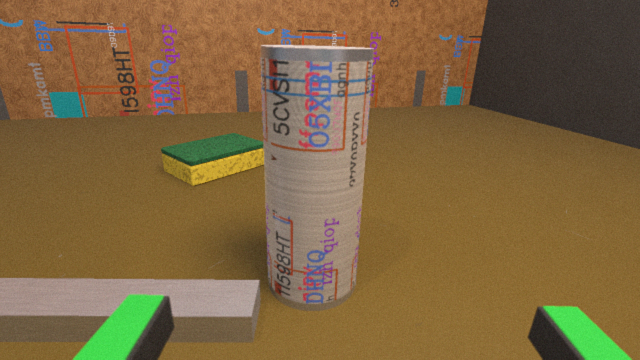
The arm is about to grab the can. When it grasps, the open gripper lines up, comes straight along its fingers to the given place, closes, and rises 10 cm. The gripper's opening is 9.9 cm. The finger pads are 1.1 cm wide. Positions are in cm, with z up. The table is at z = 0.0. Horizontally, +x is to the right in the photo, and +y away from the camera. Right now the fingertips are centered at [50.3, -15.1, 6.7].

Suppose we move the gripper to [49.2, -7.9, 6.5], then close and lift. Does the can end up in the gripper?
No.

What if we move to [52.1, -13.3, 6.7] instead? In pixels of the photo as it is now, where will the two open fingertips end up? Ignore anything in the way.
[250, 272] and [556, 281]

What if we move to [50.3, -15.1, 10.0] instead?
[154, 202] and [566, 213]

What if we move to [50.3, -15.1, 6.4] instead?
[174, 321] and [528, 331]

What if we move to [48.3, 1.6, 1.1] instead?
[240, 212] and [367, 216]

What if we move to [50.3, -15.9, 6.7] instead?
[159, 335] and [550, 346]
